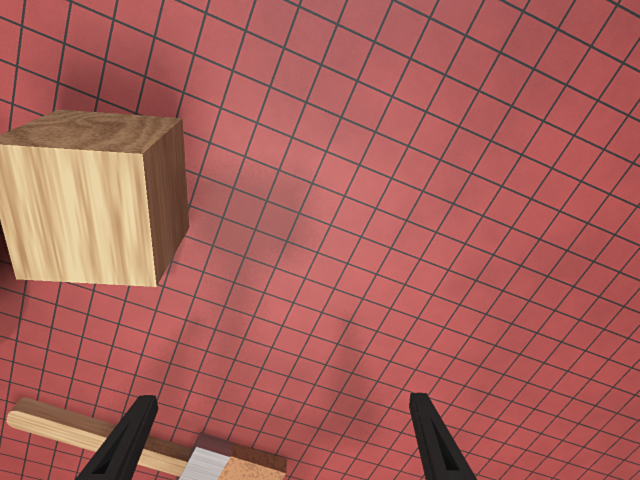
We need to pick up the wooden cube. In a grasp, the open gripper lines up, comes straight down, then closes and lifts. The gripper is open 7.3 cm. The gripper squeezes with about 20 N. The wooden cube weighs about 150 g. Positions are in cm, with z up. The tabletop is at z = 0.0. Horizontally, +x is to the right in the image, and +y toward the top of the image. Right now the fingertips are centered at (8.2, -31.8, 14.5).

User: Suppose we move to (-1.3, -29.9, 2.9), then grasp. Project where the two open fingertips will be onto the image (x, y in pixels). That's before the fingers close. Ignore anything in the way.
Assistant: (28, 194) and (177, 193)

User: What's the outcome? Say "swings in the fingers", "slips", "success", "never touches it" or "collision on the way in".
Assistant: success
